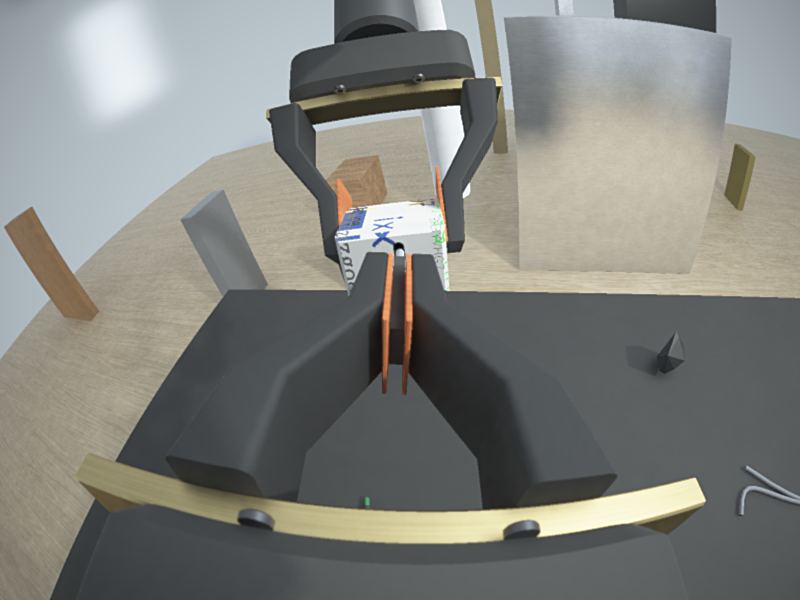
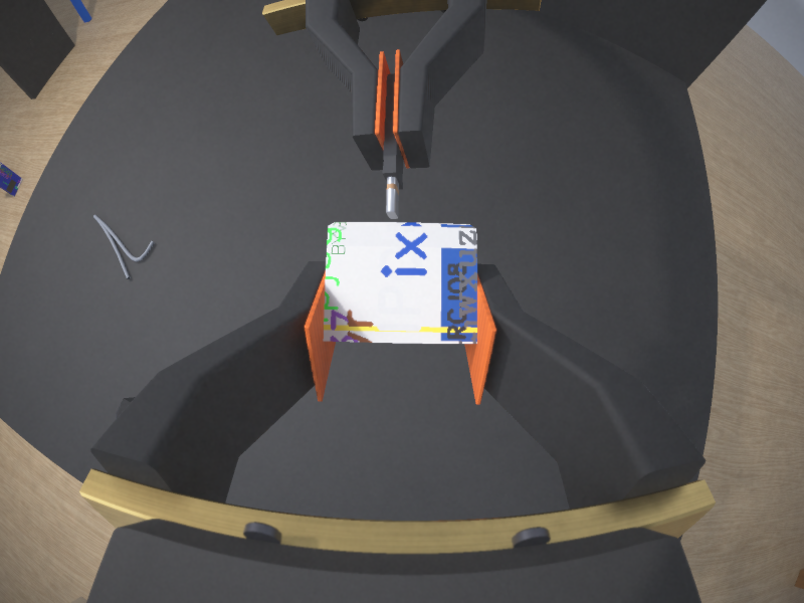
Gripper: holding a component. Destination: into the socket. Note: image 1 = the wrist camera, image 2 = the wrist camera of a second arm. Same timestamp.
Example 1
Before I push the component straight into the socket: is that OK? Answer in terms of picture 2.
No. Turn the component 9° counterclockwise, as seen from its tail end. Then slide it straight in.
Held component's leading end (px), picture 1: [399, 258]
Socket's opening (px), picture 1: [399, 252]
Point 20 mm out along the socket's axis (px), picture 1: [398, 283]
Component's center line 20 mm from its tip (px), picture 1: [398, 290]
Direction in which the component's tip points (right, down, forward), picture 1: [0.02, -0.55, 0.83]
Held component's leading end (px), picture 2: [392, 215]
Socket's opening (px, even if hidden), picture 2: [392, 229]
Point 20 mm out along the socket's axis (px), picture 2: [394, 162]
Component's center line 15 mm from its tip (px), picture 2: [393, 166]
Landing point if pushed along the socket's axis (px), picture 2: [391, 229]
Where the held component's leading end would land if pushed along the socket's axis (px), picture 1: [399, 252]
